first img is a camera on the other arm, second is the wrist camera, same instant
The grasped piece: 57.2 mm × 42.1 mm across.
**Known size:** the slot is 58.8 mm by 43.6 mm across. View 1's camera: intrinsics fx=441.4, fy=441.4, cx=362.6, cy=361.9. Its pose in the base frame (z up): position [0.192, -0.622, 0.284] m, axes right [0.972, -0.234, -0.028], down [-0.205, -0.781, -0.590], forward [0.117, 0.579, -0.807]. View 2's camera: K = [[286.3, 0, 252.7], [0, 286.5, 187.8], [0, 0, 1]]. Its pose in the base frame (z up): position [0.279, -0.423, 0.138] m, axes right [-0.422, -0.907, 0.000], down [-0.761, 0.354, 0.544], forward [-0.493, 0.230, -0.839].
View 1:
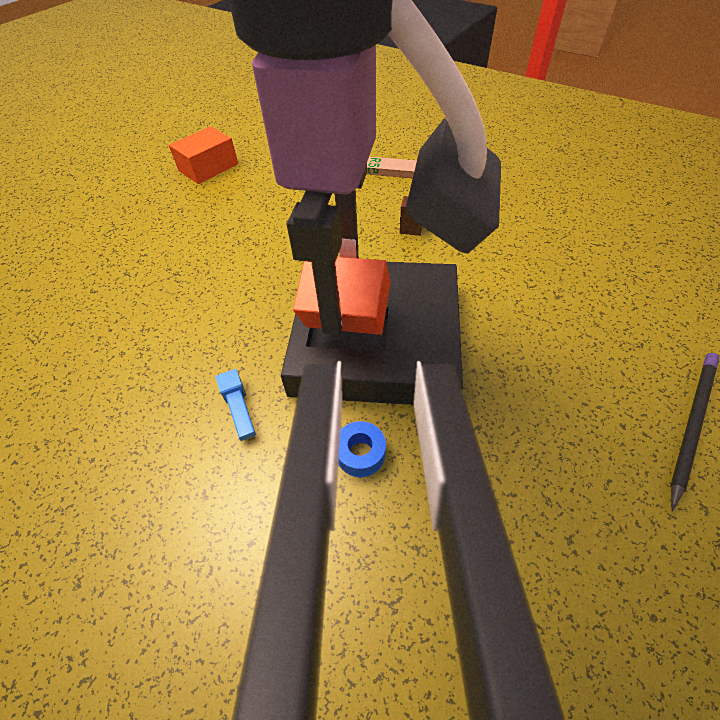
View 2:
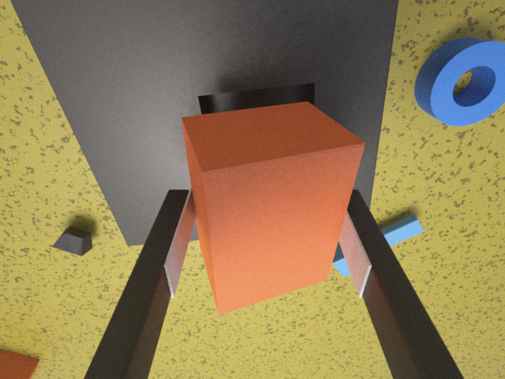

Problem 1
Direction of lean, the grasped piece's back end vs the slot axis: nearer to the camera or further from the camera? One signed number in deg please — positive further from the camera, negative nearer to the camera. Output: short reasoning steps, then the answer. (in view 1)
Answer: If it were straight, the grasped piece would be seen about 44° from end-on
It's seen about 27° from end-on
Its back end leans 44 - 27 = 17° nearer to the camera, so its leading end points further from the camera
So: -17

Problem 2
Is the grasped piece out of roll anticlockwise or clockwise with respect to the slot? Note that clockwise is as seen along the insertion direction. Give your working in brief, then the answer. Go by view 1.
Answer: Across its leading end, its midline runs from [312, 301] to [385, 308]
Matched to the slot, that would run from [311, 305] to [386, 304]
So it's rolled about 6° clockwise
So: clockwise

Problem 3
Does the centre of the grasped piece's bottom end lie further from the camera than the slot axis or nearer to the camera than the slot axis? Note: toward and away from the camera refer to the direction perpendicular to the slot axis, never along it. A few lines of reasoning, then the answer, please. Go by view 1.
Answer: View 1: leading end at [348, 304], slot at [348, 326]
View 2: leading end at [247, 181], slot at [262, 159]
Let g be the gap along the axis, d the offset away from view 1's camera, and s the offset to the right in view 1
s ≈ 1.3 mm
In view 1 it looks 15.6 mm out along the axis: 0.66 g + 0.75 d = 15.6
In view 2 it looks -6.2 mm across the axis (right is positive): -0.98 d - 0.2 s = -6.2
Solving: g = 16.7 mm, d = 6.1 mm
So: further

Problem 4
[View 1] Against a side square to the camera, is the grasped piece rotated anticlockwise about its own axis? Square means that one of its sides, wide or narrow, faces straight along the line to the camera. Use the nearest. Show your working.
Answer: Across its leading end, its midline runs from [312, 301] to [385, 308]
Square to the camera, that would run from [314, 320] to [382, 288]
So it's rolled about 33° clockwise
So: no

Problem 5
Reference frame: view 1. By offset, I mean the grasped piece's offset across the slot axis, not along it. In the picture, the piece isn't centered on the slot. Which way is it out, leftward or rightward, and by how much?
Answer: Rightward, 1.3 mm

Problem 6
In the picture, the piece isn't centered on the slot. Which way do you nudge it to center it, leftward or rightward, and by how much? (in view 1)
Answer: Leftward, 1.3 mm

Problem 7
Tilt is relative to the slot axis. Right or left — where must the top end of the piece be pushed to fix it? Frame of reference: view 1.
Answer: It must be pushed to the right.

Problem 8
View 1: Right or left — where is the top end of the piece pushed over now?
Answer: It is pushed over to the left.
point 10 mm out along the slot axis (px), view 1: [347, 317]
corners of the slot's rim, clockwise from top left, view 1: [314, 303], [388, 306], [385, 350], [305, 346]
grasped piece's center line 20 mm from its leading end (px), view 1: [342, 292]
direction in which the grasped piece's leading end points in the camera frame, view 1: [0.16, 0.30, 0.94]
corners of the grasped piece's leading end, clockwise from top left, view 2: [183, 118], [304, 102], [290, 223], [201, 245]
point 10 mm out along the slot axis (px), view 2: [263, 171]
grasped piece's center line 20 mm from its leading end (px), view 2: [267, 215]
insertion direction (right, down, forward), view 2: [0.00, -0.54, 0.84]
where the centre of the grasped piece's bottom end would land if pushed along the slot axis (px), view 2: [248, 160]
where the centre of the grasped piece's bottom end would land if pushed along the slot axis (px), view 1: [349, 320]

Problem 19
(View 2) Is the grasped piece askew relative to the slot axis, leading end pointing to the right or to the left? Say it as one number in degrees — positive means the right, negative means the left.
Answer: -20

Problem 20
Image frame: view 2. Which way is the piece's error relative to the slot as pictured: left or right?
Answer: Left
